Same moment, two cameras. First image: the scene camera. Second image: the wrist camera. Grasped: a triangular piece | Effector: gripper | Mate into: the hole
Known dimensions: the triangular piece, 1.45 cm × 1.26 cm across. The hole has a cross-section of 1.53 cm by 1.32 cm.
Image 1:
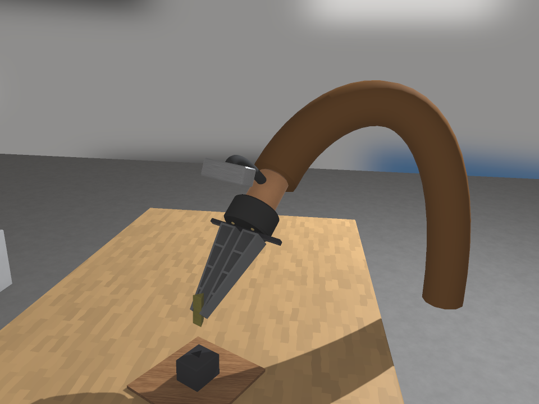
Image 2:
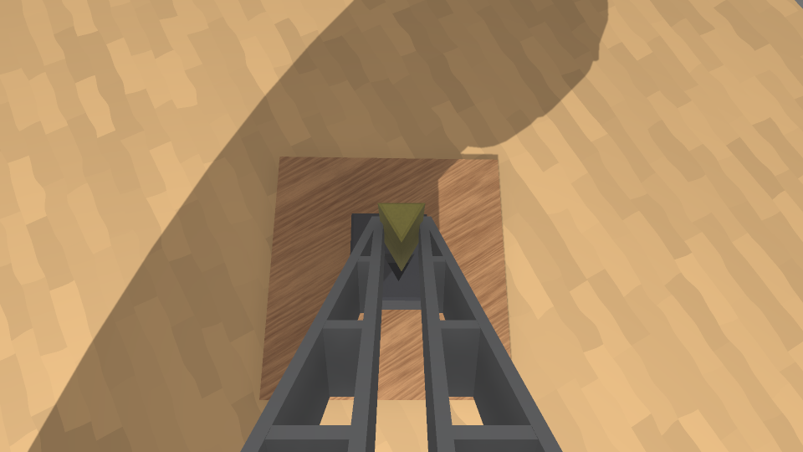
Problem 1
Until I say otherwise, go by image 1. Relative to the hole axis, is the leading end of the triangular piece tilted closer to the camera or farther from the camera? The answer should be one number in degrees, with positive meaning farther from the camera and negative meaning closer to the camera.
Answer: 1

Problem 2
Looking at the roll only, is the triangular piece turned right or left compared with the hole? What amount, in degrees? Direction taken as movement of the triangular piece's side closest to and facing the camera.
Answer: 0°

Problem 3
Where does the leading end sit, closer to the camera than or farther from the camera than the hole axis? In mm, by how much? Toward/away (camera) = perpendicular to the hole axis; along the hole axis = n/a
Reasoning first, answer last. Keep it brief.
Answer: Image 1: leading end at (199, 324), hole at (197, 353)
Image 2: leading end at (401, 250), hole at (398, 262)
Let g be the gap along the axis, d the offset away from image 1's camera, and s the offset to the right in image 1
s ≈ 3.6 mm
In image 1 it looks 35.9 mm out along the axis: 0.8 g + 0.59 d = 35.9
In image 2 it looks 4.7 mm out along the axis: 0.23 g - 0.62 d - 0.75 s = 4.7
Solving: g = 42.1 mm, d = 3.7 mm
Answer: Farther, 3.7 mm

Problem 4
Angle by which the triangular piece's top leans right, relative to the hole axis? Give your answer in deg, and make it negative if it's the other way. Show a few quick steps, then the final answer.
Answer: Leading end at (199, 324)
30 mm back along its center line: (199, 303)
If it were straight, that would be at (198, 303)
The difference has a component of 0.6 px right
At about 0.8 px/mm, that's 0.6 / 0.8 = 0.7 mm
Its top leans asin(0.7 / 30) = 1° that way, so its leading end points left
Answer: 1

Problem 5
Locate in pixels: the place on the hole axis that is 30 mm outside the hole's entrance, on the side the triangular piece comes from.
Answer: (196, 333)

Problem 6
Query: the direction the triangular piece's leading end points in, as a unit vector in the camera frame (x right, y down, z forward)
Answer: [-0.05, 0.95, 0.30]

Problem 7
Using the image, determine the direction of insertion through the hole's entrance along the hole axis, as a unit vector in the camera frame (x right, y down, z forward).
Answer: [-0.03, 0.96, 0.29]

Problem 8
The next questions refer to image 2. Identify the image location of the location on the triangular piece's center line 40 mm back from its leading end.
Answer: (401, 217)

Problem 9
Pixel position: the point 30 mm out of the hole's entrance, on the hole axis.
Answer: (400, 245)

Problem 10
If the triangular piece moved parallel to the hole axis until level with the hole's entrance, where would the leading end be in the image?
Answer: (398, 273)

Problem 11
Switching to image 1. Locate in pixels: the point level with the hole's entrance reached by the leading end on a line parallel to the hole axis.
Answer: (199, 351)

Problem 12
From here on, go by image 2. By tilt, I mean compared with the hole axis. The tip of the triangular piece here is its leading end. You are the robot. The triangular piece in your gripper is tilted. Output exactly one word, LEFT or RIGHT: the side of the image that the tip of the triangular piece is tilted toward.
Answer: RIGHT

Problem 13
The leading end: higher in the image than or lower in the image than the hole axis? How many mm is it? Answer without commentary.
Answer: Lower, 5.1 mm
